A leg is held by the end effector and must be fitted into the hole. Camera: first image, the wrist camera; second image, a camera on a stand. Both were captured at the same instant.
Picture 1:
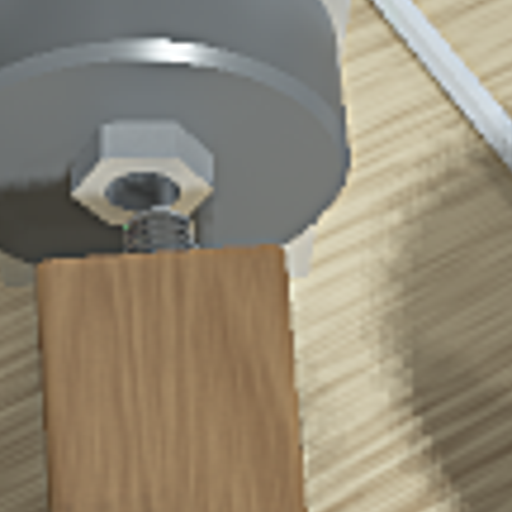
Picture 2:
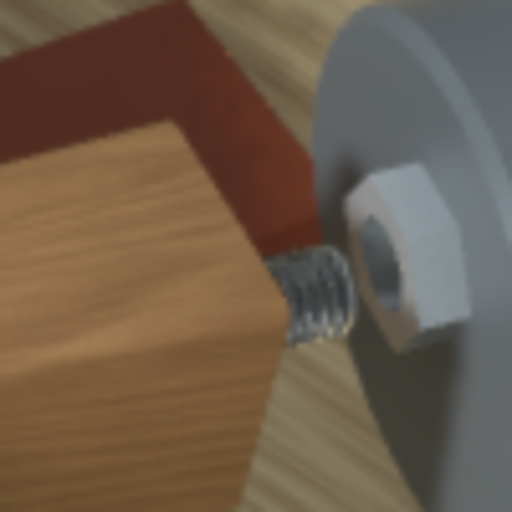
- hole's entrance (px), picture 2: (382, 264)
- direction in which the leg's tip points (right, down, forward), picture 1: [-0.07, -0.77, 0.64]
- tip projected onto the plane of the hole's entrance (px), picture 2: (390, 276)
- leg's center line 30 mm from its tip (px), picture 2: (74, 340)
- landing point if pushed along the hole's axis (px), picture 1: (157, 191)
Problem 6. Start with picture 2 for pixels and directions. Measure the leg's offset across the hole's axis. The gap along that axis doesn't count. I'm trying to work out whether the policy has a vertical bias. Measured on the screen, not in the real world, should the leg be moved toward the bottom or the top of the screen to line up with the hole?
Top
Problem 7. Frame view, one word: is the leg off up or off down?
down
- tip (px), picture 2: (334, 290)
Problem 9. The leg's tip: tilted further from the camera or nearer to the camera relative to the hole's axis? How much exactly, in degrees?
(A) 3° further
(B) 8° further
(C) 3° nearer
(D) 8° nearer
B
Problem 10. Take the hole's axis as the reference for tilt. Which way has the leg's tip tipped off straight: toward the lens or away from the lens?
Away from the lens, by 8°.
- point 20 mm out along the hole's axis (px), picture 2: (203, 311)
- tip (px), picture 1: (158, 230)
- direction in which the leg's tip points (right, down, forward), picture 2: [0.92, -0.16, 0.36]
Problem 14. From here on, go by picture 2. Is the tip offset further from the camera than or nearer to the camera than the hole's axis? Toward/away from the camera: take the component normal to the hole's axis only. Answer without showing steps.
nearer
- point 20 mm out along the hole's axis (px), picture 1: (144, 324)
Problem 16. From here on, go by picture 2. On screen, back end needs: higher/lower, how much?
Lower, 4°
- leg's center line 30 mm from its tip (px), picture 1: (171, 426)
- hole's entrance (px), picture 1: (142, 192)
